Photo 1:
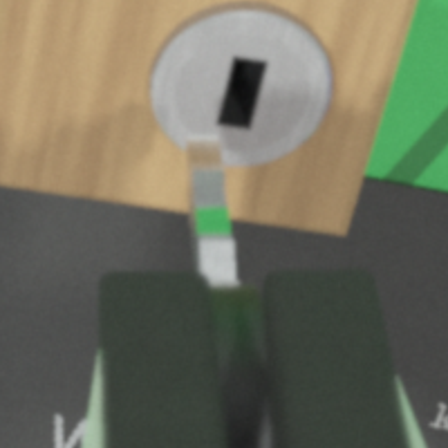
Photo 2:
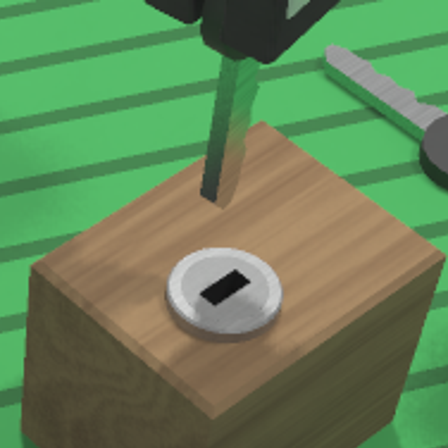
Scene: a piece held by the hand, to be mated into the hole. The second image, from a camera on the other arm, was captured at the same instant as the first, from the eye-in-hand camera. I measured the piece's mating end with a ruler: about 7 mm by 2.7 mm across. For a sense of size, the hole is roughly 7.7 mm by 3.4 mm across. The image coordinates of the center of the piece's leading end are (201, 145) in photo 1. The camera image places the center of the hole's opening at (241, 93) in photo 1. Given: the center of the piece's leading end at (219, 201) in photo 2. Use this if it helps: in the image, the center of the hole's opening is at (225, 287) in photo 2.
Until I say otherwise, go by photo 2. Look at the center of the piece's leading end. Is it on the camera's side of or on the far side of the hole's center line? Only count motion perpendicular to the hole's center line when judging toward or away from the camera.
far side

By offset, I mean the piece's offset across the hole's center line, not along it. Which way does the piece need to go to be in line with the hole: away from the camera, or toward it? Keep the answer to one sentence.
It needs to go toward the camera.

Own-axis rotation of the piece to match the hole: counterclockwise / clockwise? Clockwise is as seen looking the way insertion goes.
clockwise

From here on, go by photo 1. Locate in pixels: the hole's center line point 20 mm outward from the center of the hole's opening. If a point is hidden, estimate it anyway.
(259, 210)

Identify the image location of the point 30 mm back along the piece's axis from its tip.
(224, 352)

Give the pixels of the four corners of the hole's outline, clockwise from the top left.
(233, 55), (268, 61), (250, 129), (215, 124)

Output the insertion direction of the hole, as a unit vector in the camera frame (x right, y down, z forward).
[0.00, -0.55, 0.84]

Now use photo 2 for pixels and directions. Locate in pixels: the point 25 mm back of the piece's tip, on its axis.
(243, 62)

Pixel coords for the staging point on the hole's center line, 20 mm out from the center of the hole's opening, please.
(244, 188)

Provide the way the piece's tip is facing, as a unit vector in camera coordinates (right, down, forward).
[0.00, 0.56, 0.83]

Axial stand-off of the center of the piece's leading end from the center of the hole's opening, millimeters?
12.9 mm

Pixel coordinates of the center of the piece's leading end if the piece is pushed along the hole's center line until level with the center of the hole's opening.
(208, 264)

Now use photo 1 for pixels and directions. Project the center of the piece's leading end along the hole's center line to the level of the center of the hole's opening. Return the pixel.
(193, 73)

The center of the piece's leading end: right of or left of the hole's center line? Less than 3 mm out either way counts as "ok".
left

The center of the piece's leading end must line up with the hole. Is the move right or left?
right
